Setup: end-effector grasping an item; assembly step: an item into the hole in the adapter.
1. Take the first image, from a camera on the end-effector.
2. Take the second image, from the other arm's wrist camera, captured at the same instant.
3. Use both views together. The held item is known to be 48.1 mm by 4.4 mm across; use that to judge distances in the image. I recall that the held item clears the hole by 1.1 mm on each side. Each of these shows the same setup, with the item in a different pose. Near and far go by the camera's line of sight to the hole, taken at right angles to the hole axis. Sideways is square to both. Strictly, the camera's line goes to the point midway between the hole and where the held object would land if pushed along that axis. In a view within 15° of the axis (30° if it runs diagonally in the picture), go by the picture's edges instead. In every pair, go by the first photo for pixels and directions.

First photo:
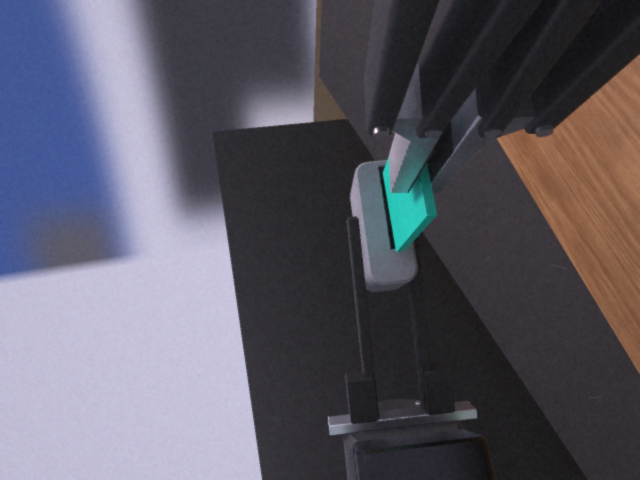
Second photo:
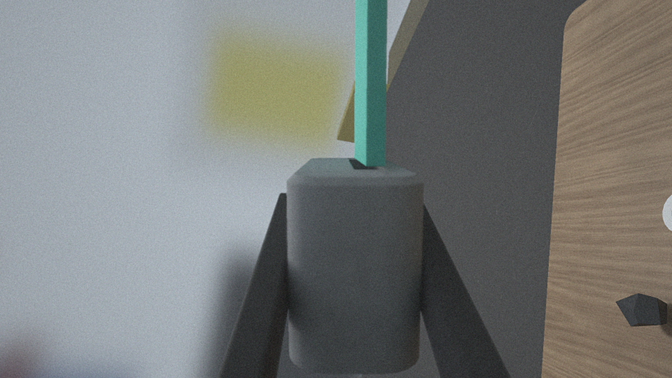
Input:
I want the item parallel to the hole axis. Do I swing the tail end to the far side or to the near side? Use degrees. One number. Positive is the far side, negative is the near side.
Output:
-0.7

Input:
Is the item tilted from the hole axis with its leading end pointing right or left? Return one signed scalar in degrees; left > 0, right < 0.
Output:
-0.4

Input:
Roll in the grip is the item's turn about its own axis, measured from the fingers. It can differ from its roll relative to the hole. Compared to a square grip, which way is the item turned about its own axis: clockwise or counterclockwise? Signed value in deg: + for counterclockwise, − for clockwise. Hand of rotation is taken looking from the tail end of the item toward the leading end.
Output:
6.4

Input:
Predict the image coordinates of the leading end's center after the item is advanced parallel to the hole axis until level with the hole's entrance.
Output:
[392, 211]

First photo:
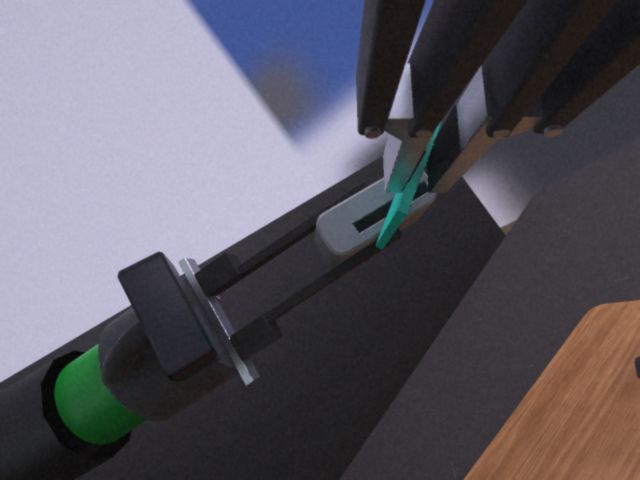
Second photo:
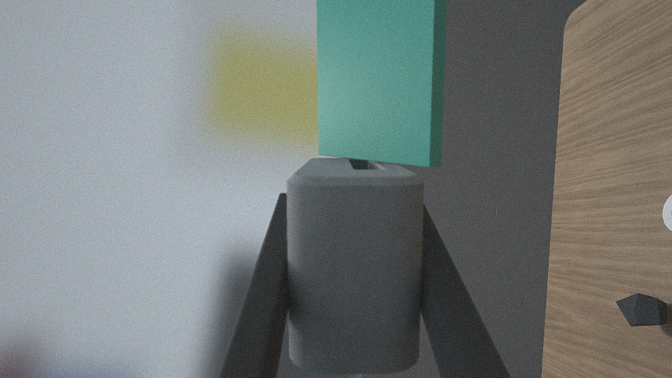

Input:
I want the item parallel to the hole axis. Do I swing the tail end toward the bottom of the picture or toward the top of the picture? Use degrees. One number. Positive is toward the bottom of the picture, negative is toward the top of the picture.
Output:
-0.8

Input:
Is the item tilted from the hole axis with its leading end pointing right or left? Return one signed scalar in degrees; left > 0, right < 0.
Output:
-2.1

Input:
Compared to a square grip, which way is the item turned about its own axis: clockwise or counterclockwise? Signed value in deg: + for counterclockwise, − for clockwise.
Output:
-22.6

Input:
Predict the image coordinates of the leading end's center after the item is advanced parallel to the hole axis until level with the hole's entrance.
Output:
[393, 210]

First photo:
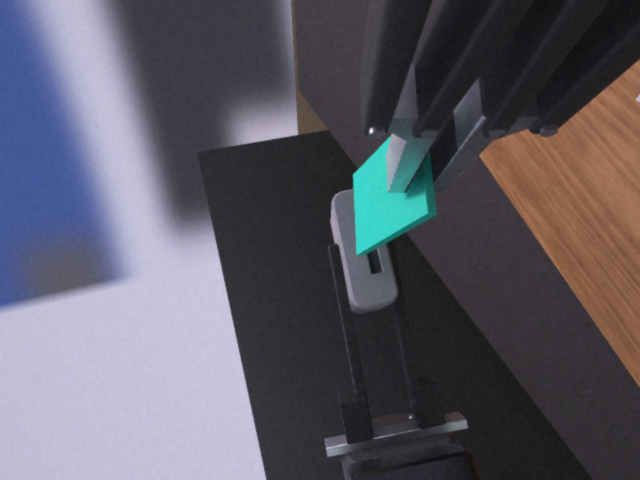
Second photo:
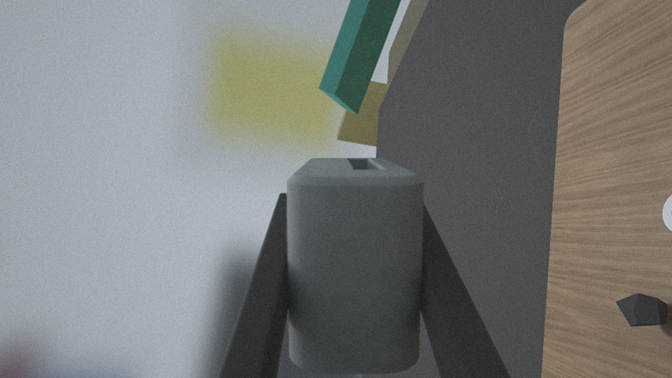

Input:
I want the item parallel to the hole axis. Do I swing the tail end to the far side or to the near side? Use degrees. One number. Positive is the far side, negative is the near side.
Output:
-9.9

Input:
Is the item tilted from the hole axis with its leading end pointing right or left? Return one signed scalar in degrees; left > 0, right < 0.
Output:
18.3

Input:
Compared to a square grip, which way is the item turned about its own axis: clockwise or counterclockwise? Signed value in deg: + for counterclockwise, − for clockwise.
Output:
0.5

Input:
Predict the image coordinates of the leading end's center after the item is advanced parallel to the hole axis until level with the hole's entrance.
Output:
[355, 223]

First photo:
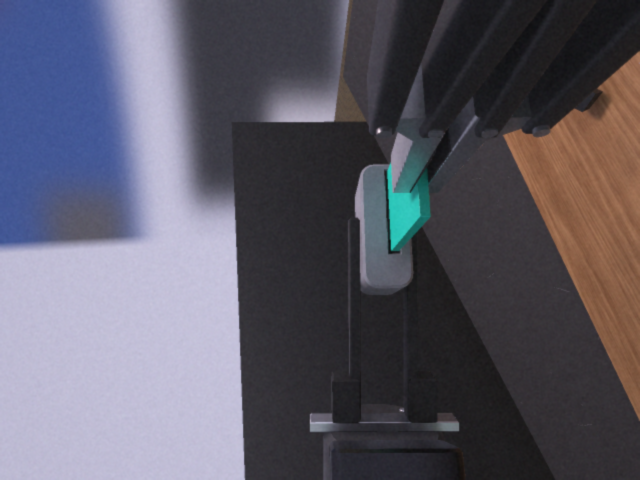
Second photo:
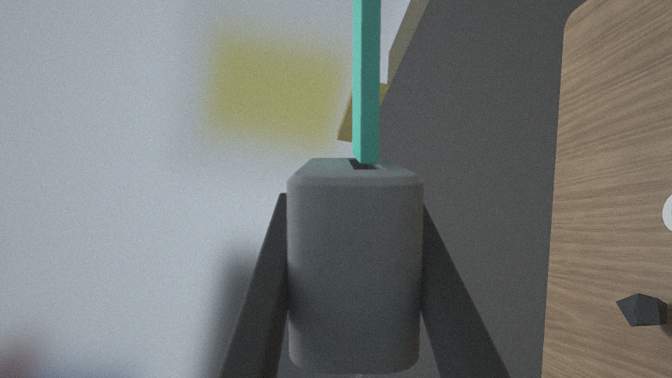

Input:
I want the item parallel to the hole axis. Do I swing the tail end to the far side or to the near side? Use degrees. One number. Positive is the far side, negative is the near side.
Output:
0.0

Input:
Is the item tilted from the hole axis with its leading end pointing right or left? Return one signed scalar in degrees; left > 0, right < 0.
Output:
0.0

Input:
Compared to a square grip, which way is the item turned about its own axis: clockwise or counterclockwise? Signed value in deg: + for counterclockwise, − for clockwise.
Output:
0.0

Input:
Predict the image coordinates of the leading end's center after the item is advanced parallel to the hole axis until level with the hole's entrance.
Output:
[392, 210]

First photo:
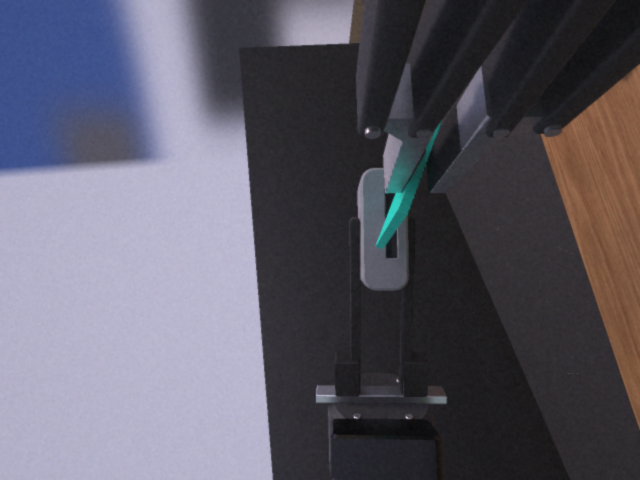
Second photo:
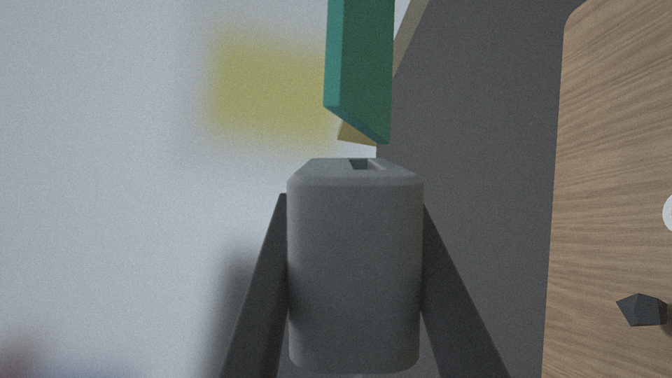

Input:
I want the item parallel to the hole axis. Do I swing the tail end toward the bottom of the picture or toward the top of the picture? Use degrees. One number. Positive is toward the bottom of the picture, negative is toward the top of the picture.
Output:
11.8

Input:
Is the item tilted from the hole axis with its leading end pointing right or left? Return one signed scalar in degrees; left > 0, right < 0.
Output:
2.5

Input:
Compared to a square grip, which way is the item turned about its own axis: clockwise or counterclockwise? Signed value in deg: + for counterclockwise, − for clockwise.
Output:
-22.4

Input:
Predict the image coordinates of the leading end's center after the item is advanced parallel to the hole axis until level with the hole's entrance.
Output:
[391, 211]

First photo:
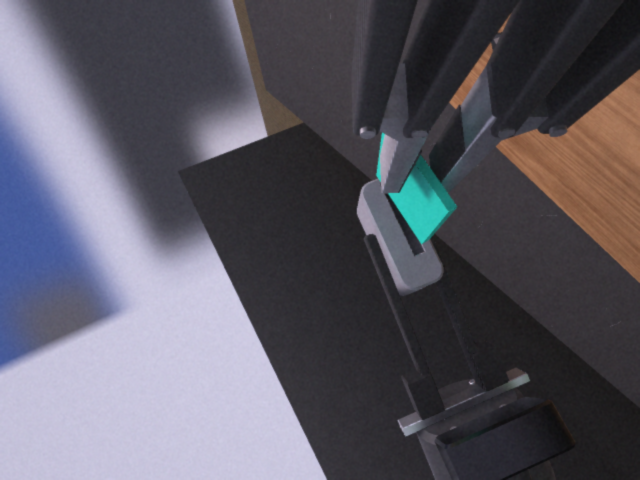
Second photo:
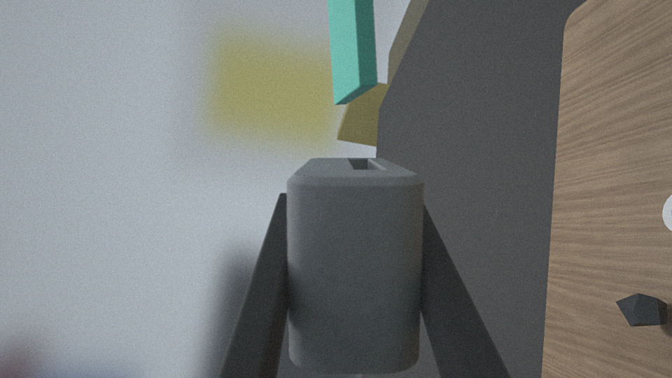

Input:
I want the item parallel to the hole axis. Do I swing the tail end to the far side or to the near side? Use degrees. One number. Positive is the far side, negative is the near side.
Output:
3.0

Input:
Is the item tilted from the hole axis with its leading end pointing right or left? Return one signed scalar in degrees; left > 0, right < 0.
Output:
-2.5

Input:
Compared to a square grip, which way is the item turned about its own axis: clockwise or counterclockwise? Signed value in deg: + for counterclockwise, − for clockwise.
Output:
29.4

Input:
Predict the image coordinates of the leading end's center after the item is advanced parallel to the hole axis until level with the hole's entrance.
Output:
[396, 216]
